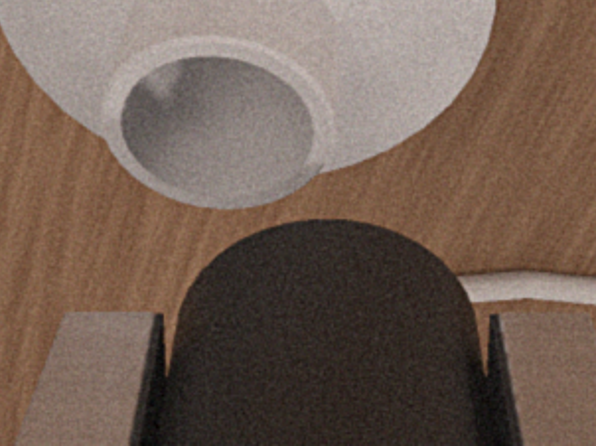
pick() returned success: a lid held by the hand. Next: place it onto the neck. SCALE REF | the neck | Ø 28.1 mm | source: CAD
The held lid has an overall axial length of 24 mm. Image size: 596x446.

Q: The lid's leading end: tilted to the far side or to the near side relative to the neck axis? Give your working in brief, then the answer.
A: If it were straight, the lid would be seen about 58° from end-on
It's seen about 49° from end-on
Its tail end leans 58 - 49 = 9° to the near side, so its leading end points to the far side
Final answer: far side
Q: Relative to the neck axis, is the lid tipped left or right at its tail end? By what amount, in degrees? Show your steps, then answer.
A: Leading end at [326, 339]
10 mm back along its center line: [326, 433]
If it were straight, that would be at [322, 443]
The difference has a component of 2.6 px right
At about 10.22 px/mm, that's 2.6 / 10.22 = 0.3 mm
Its tail end leans asin(0.3 / 10) = 2° that way, so its leading end points left
Final answer: 2 degrees right
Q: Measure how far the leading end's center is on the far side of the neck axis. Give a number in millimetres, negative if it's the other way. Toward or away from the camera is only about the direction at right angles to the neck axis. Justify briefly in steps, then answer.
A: Leading end at [326, 339], neck at [216, 129]
Gap along the axis ≈ 16.4 mm
Pushed straight on, it lands at [332, 203]
Its miss has a component of 61.4 px to the far side
Scale that way ≈ 5.88 px/mm
Offset = 61.4 / 5.88 = 10.4 mm
Final answer: 10.4
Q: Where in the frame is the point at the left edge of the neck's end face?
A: [104, 117]
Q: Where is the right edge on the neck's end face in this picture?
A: [329, 141]
